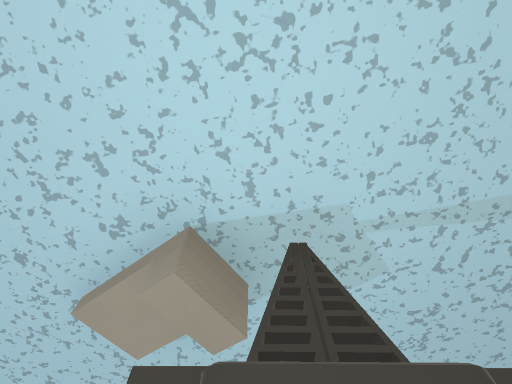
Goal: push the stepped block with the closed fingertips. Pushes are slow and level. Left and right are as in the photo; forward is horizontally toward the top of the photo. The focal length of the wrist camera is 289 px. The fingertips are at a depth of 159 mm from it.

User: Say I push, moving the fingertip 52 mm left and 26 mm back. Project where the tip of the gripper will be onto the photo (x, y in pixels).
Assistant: (205, 283)

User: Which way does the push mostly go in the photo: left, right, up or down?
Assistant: left

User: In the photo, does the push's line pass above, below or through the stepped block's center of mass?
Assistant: Through it

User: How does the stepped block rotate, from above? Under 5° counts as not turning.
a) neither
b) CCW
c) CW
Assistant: a

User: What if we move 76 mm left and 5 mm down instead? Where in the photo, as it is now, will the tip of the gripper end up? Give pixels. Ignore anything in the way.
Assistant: (161, 242)
